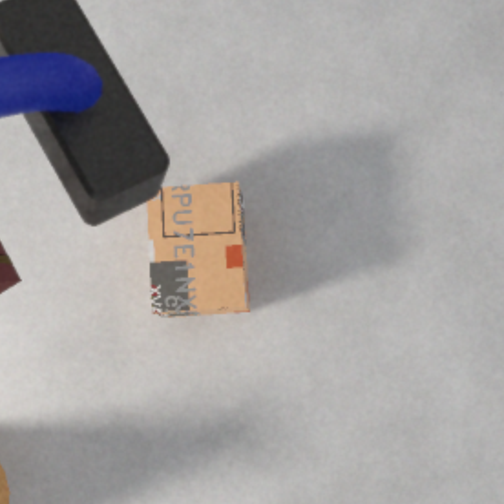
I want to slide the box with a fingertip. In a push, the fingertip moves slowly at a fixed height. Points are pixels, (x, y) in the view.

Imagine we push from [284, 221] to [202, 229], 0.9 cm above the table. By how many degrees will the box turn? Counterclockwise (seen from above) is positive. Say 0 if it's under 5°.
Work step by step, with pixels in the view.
In the view, it goes mostly left.
The center of mass is at [199, 252]. Projected to the push's height, it's at [202, 255].
The push's line passes above the center of mass.
Pushing left, above the center of mass, turns it counterclockwise.
Answer: 35
